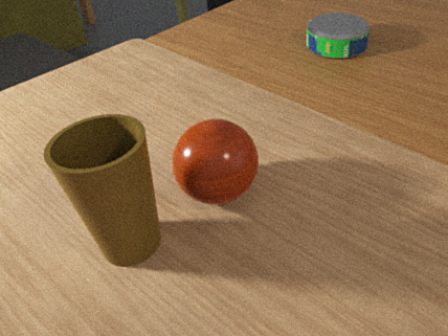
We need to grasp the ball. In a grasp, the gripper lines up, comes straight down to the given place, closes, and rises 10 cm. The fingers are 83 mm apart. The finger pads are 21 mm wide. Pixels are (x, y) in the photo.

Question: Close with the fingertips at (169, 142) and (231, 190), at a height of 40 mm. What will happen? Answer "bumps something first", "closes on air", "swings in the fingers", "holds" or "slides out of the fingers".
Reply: holds
